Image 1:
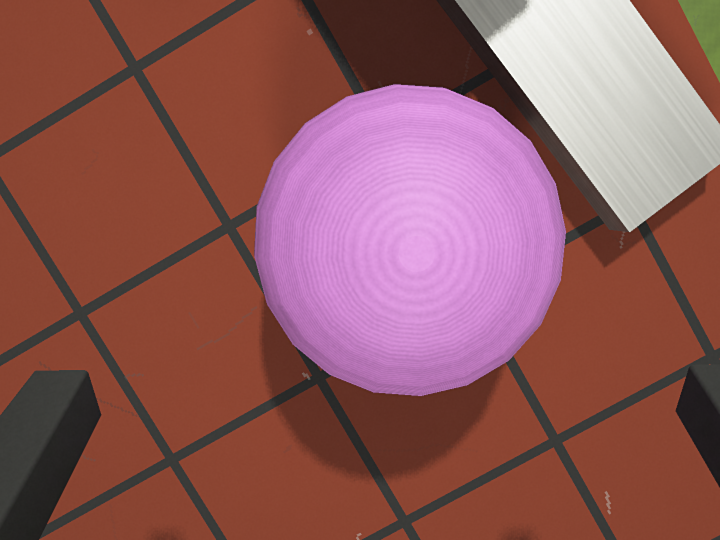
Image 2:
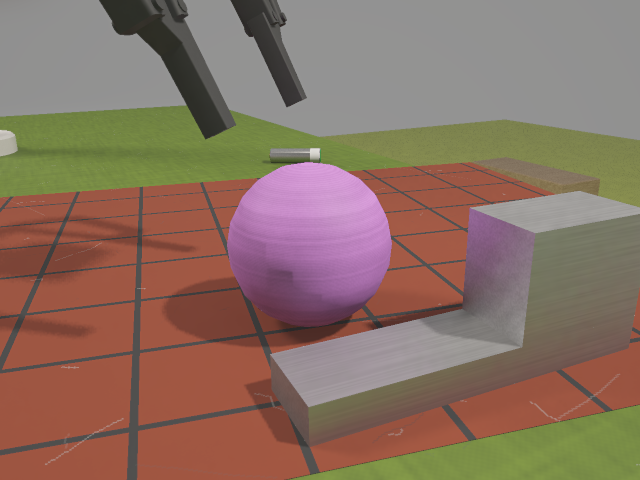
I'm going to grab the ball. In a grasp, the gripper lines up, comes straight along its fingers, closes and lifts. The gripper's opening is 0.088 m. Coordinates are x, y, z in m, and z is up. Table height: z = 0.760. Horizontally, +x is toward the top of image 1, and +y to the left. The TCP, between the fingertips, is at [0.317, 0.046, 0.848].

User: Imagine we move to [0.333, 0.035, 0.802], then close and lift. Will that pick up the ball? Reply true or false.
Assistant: true
